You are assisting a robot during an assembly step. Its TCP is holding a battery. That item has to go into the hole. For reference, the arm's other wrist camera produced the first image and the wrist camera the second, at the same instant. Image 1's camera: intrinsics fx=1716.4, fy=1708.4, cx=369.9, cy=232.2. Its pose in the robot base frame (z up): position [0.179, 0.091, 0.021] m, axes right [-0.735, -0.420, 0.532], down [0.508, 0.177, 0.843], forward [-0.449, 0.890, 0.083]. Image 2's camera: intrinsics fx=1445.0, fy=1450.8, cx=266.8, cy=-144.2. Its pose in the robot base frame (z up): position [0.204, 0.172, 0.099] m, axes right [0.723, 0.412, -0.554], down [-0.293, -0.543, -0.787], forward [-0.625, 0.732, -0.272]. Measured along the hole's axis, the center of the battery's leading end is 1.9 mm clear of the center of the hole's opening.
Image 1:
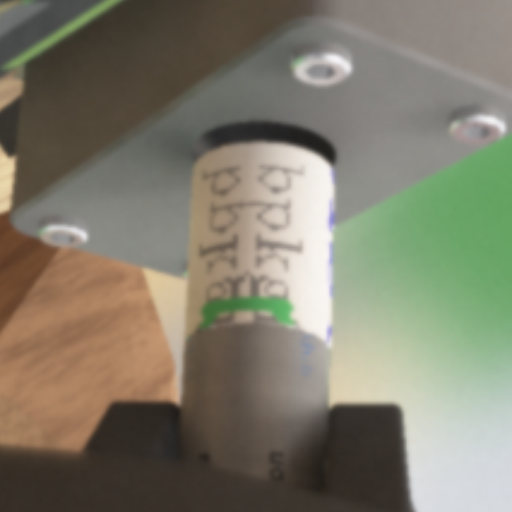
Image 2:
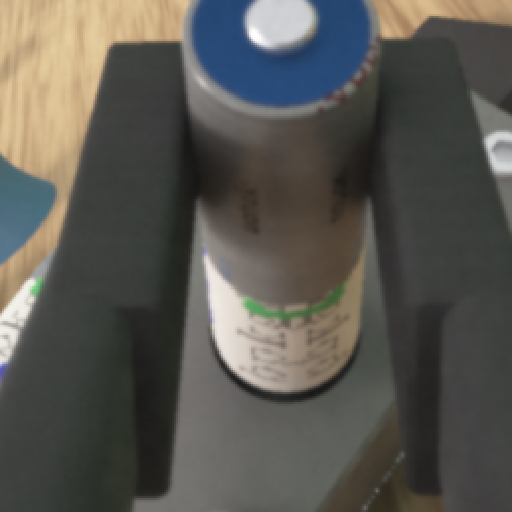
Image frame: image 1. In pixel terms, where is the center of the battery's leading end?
[263, 171]
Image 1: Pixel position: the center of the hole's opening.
[264, 155]
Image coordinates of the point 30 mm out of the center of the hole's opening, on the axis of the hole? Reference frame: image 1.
[254, 433]
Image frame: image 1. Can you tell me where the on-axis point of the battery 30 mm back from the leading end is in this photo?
[253, 452]
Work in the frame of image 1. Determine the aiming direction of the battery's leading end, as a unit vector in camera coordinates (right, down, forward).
[0.01, -0.91, 0.41]
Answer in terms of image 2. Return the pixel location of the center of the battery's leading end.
[285, 320]
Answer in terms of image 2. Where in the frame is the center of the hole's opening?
[285, 326]
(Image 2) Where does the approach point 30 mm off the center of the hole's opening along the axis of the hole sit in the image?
[283, 176]
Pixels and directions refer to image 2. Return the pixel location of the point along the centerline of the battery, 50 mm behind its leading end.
[281, 27]
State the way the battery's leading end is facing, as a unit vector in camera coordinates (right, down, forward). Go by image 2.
[0.02, 0.66, 0.75]
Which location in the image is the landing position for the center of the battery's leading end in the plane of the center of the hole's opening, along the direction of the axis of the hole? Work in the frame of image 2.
[285, 328]
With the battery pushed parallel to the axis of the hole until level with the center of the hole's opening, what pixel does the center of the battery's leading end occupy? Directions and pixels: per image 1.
[264, 154]
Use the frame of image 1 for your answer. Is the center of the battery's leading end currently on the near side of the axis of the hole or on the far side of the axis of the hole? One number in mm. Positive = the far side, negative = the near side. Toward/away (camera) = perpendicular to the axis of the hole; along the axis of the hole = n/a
-0.1
